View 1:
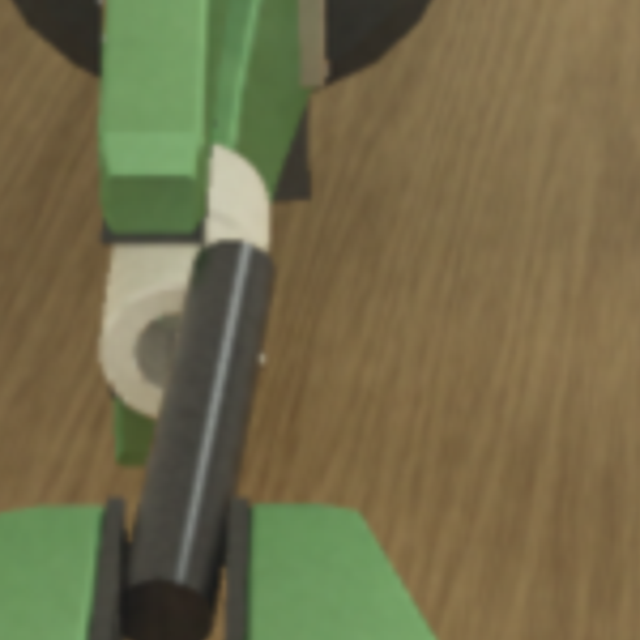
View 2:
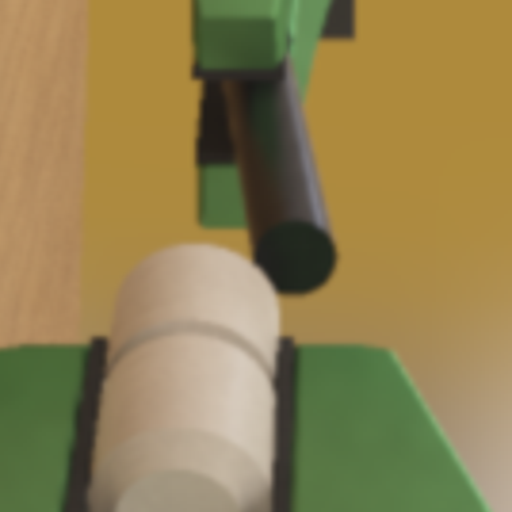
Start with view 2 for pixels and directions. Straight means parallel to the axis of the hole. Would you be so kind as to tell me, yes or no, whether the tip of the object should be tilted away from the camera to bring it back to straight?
Yes
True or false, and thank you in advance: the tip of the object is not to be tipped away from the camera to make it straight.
False
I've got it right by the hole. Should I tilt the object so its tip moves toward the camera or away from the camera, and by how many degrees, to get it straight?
Tip away from the camera, 6°
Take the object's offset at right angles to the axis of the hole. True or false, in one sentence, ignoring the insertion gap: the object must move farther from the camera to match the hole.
True, it must move farther from the camera.
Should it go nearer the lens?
No
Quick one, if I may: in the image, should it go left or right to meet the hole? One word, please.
left
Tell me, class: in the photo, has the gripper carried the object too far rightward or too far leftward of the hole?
It has carried it too far rightward.
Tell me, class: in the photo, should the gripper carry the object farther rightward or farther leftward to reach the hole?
It should carry it farther leftward.
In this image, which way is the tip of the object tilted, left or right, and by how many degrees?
Right, 5 degrees
